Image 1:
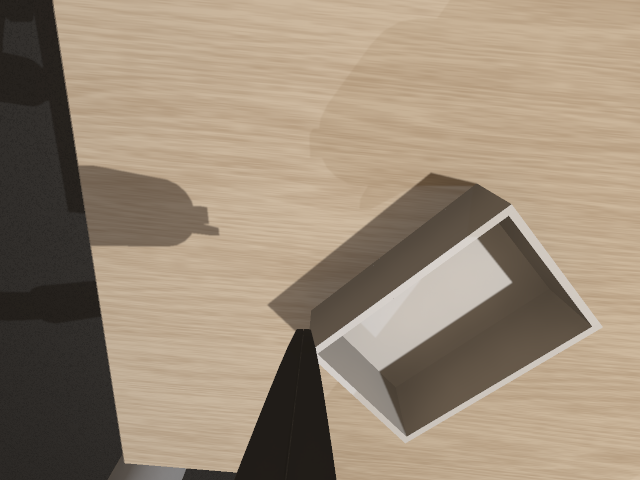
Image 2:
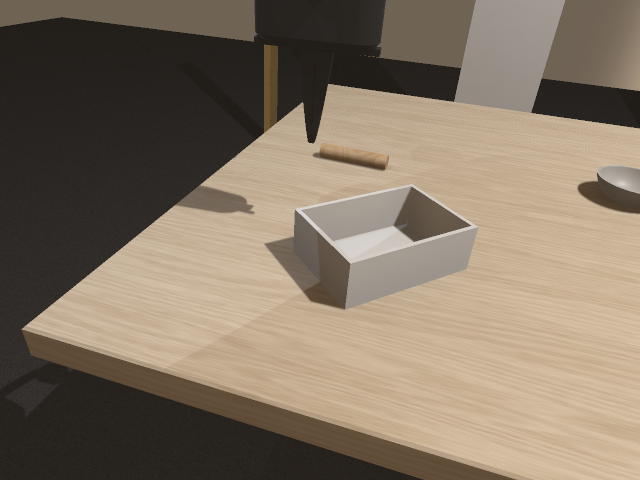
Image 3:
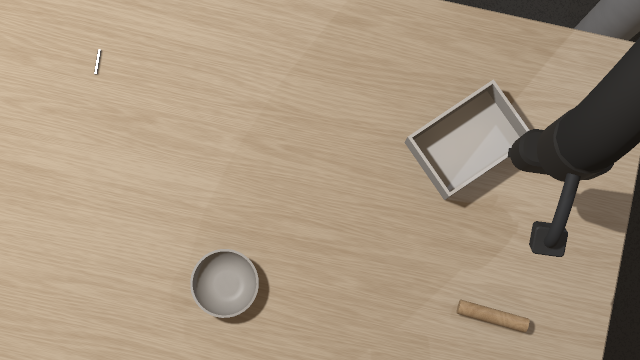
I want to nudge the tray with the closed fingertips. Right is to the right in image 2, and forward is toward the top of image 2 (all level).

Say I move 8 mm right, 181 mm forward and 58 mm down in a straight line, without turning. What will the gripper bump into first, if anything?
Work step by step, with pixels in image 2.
Path of the gripper's tip: (311, 142) to (317, 134)
Height above the table: 89 mm to 32 mm
Nothing is in the way.
Answer: Nothing
